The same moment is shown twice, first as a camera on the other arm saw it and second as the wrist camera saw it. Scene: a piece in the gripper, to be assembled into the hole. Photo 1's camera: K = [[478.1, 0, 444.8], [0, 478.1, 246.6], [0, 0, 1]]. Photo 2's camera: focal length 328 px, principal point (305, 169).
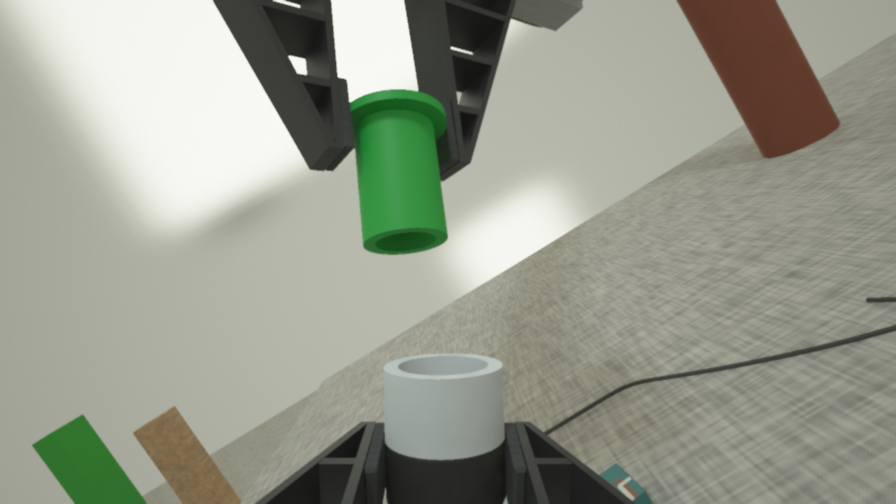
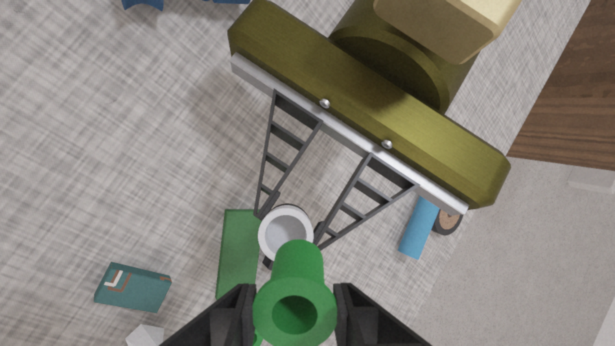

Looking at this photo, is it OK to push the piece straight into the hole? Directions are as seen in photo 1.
No. Tilt the piece's back end 5° right and 15° closer to the camera, pivoting on its leading end. Shift the piece 6 mm right and 1 mm closer to the camera. Then push it straight in.
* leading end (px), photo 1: (405, 242)
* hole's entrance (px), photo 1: (443, 364)
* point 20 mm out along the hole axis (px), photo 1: (440, 258)
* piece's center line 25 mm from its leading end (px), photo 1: (393, 126)
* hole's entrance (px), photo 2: (285, 235)
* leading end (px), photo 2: (298, 261)
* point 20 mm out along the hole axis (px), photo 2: (284, 246)
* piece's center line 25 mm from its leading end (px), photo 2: (294, 311)
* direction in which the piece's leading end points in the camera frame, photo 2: [0.02, -0.25, 0.97]
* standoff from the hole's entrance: 23 mm
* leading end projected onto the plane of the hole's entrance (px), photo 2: (298, 246)
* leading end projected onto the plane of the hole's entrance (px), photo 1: (408, 364)

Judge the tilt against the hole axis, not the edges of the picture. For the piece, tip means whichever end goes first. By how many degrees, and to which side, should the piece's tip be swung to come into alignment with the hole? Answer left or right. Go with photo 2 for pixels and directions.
3 degrees, left

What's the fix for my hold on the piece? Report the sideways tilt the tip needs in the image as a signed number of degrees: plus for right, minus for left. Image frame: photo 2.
-3°
